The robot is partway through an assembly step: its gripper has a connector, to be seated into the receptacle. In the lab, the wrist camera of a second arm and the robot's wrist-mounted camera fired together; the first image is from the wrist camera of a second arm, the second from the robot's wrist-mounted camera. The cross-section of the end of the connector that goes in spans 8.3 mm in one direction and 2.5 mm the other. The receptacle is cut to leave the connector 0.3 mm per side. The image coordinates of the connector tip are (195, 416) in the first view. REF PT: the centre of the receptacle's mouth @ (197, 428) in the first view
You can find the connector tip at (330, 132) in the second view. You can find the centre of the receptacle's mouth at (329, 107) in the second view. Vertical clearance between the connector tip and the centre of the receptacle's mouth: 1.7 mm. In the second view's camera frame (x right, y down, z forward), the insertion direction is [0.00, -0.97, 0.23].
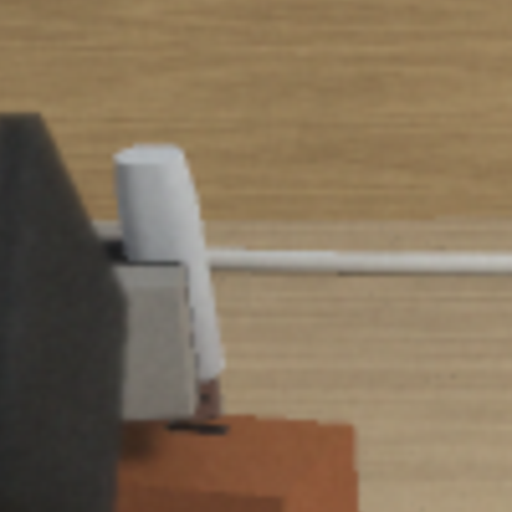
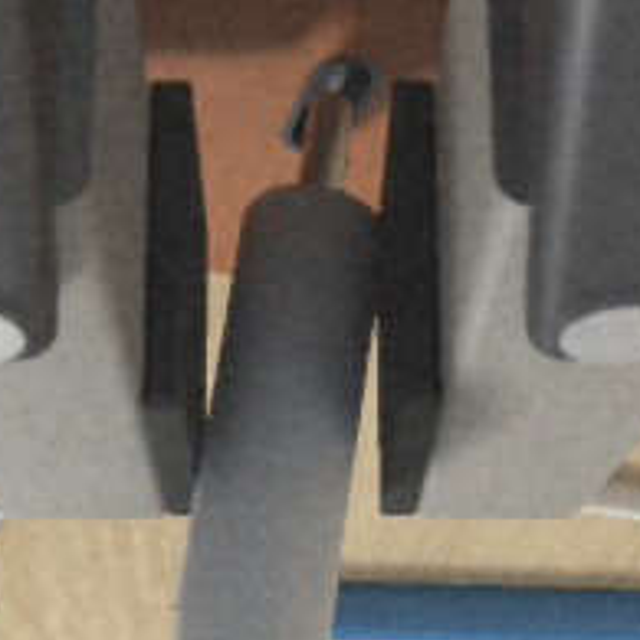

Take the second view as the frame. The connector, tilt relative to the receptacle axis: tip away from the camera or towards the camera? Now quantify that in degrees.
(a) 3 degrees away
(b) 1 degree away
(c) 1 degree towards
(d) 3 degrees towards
a

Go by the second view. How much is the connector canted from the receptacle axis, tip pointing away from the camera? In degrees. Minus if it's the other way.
3

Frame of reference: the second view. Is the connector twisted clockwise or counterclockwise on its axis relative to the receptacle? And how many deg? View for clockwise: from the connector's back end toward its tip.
Counterclockwise, 17 degrees

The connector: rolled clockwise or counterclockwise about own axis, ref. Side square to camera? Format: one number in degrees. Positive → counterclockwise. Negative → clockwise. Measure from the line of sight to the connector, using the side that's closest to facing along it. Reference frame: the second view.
4

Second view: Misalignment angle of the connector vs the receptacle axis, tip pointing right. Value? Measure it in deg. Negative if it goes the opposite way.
8

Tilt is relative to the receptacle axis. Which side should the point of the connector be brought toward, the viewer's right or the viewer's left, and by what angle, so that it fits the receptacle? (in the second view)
The viewer's left, 8°

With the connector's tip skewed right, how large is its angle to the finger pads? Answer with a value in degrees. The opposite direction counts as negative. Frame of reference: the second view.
8
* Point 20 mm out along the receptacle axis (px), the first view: (181, 287)
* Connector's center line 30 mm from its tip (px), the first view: (158, 208)
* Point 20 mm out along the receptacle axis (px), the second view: (331, 416)
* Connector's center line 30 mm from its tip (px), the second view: (256, 601)
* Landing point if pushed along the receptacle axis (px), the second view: (330, 107)
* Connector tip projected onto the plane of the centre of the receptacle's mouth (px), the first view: (197, 428)

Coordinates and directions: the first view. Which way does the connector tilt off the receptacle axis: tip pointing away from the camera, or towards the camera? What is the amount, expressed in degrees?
Away, 8 degrees
